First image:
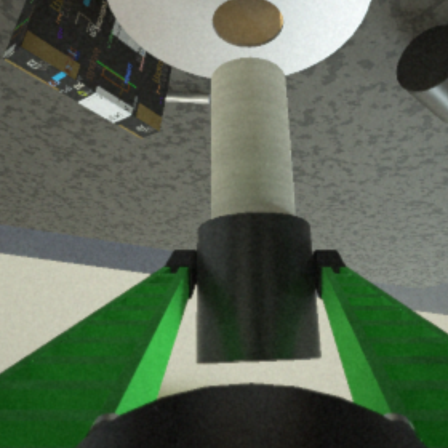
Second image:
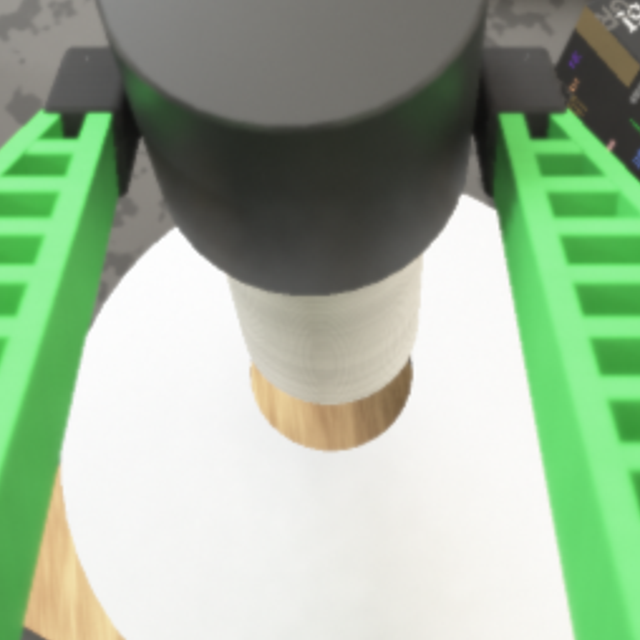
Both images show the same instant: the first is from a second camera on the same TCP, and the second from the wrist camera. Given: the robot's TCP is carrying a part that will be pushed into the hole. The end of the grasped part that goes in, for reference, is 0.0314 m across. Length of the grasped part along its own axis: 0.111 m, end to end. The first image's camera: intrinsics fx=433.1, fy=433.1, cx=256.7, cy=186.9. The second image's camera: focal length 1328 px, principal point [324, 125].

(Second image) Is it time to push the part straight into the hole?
Yes. It's lined up and straight, so push it straight in.
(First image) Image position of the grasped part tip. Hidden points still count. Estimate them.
[248, 81]
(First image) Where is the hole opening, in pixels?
[247, 23]
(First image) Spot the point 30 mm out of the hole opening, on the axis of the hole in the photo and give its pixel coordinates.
[248, 79]
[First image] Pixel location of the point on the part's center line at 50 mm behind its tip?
[252, 190]
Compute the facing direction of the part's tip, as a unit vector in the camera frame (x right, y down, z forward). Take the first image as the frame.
[-0.04, -0.93, 0.37]
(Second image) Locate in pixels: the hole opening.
[331, 369]
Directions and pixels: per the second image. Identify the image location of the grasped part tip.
[330, 316]
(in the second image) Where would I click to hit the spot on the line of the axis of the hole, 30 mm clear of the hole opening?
[330, 317]
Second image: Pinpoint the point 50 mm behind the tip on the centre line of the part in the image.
[317, 198]
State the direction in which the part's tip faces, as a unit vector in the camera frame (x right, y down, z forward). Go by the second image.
[0.04, 0.47, 0.88]
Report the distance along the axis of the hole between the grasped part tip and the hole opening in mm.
30.9 mm
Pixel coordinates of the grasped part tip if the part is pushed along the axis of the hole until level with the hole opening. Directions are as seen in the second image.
[330, 370]
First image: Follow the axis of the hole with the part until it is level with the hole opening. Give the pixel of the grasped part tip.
[248, 23]
